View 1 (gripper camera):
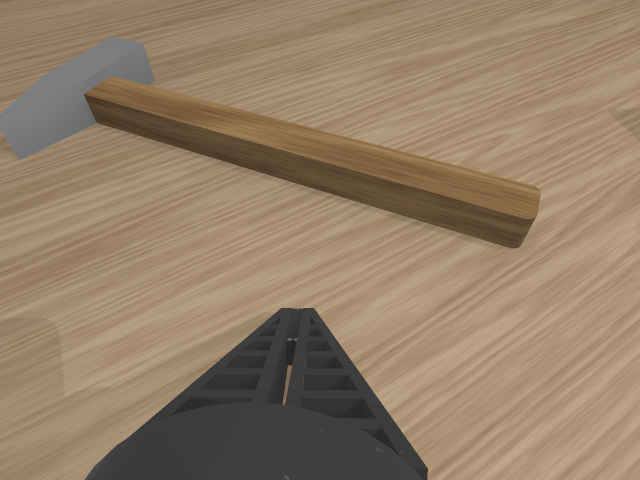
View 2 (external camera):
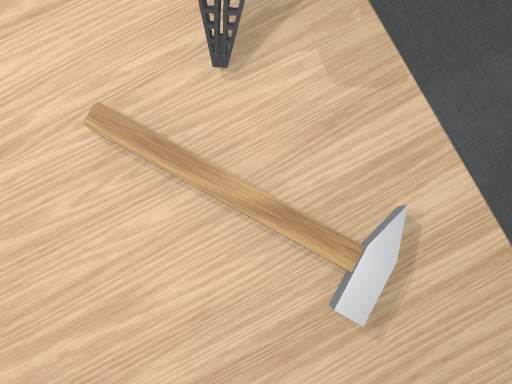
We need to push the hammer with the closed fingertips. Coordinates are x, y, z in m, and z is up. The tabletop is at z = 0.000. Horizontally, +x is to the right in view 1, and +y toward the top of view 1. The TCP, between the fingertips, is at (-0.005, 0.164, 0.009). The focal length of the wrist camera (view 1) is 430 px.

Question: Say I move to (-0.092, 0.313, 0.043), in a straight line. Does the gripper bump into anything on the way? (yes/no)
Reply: no

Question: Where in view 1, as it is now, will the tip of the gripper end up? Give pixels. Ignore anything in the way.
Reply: (144, 50)

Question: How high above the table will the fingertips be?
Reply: 0.043 m

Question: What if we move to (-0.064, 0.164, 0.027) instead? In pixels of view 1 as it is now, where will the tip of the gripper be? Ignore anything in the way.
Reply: (126, 293)
